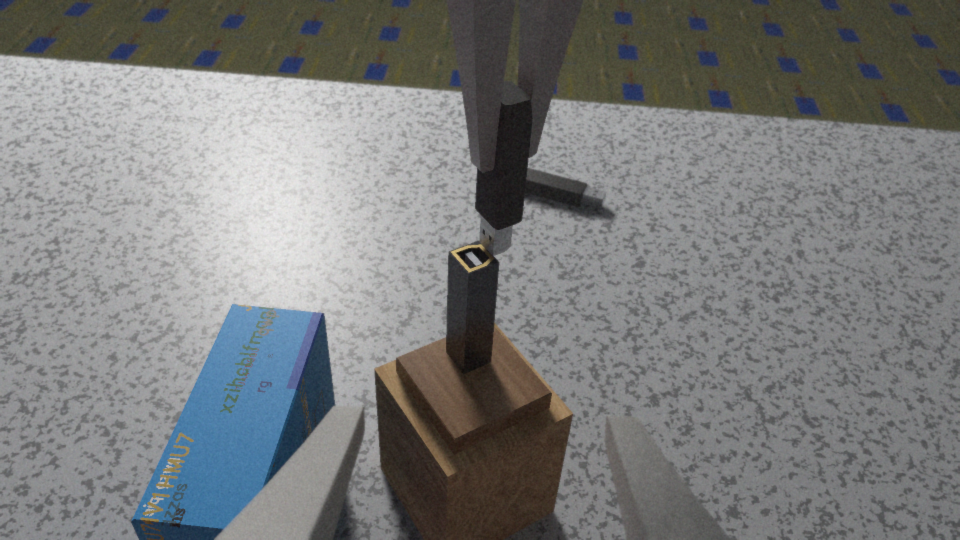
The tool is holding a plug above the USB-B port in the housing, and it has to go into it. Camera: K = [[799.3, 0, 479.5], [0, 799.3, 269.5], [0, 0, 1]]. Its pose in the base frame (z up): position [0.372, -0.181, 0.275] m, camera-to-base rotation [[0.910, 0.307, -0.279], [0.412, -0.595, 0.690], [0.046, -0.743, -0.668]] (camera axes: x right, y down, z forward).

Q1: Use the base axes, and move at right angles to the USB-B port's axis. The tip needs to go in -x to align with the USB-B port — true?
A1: yes
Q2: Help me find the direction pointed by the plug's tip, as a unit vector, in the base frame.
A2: [0.00, 0.00, -1.00]
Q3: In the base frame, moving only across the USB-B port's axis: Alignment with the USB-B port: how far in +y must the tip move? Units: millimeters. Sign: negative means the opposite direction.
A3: -6.7
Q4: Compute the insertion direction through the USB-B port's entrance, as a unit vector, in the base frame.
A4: [0.00, 0.00, -1.00]
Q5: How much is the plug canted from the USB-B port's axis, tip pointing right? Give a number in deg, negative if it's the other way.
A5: 0
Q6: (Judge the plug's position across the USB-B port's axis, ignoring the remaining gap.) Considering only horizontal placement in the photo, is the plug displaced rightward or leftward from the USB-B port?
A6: It's displaced rightward.
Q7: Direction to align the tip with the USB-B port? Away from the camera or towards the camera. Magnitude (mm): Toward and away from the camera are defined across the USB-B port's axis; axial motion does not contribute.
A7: 4.6 mm towards
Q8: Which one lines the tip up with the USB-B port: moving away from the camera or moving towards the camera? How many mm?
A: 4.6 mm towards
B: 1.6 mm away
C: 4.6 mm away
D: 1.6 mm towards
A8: A
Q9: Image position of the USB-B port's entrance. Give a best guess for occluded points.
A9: x=473, y=256
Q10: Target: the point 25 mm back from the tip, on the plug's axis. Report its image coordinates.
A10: x=501, y=179
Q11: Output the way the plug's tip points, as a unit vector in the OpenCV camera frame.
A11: [-0.05, 0.74, 0.67]
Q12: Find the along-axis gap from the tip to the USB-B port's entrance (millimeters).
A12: 1.1
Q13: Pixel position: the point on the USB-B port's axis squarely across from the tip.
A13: x=473, y=254
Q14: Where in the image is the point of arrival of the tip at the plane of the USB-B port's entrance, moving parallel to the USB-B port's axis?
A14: x=495, y=248
